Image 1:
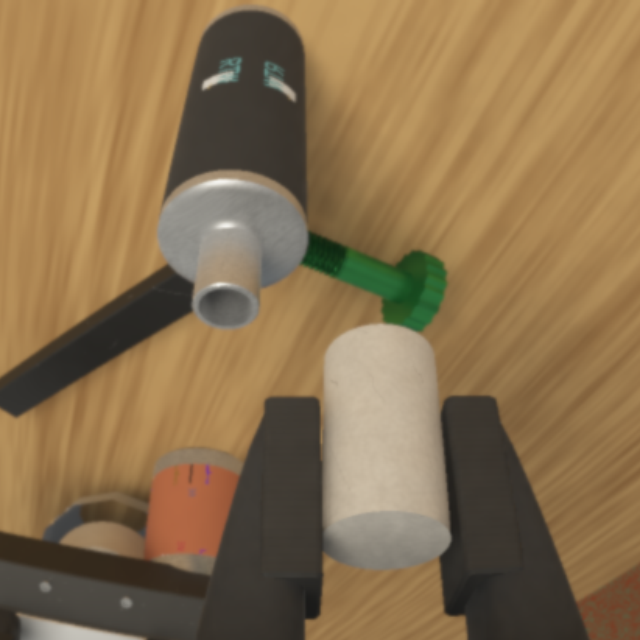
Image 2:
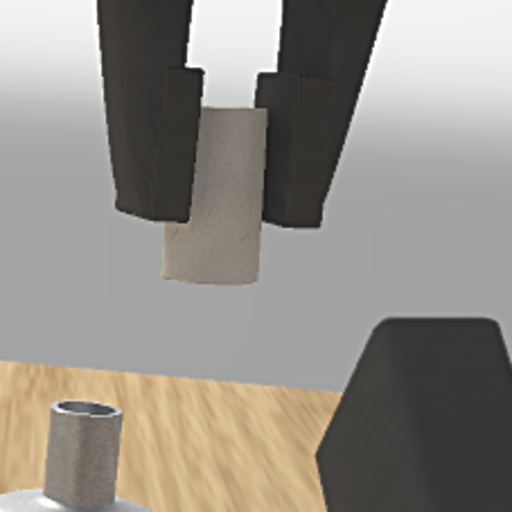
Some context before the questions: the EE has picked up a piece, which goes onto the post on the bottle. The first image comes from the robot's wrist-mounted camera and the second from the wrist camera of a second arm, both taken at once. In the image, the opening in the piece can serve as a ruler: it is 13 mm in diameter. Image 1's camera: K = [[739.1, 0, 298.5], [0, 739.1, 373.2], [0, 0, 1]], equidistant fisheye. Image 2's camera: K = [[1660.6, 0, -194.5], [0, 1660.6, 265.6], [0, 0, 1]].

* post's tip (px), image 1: x=225, y=308
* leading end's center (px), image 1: x=379, y=360
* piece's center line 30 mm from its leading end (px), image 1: x=385, y=539
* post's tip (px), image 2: x=86, y=408
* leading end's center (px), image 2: x=209, y=279
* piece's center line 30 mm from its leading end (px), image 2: x=218, y=109
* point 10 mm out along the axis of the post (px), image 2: x=92, y=350
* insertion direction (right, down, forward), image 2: [-0.07, 0.99, 0.13]
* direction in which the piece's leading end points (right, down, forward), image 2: [-0.02, 0.99, 0.11]
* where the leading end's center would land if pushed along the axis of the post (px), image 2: x=197, y=397
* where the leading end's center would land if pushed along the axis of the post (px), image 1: x=370, y=263
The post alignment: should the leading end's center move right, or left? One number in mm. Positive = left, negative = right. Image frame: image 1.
25
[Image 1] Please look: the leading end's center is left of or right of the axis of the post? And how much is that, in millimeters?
right, 25 mm
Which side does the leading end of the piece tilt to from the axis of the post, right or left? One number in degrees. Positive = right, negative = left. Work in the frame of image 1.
2.3
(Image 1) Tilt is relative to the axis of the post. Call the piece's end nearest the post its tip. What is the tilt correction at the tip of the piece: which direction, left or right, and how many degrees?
Left, 2.3°
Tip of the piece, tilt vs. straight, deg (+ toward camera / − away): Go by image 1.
-1.6°
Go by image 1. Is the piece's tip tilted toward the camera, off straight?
No.
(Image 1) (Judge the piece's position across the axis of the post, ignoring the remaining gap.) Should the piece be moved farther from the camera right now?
Yes
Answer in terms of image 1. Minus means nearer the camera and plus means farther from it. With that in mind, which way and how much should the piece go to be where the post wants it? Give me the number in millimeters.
+11 mm
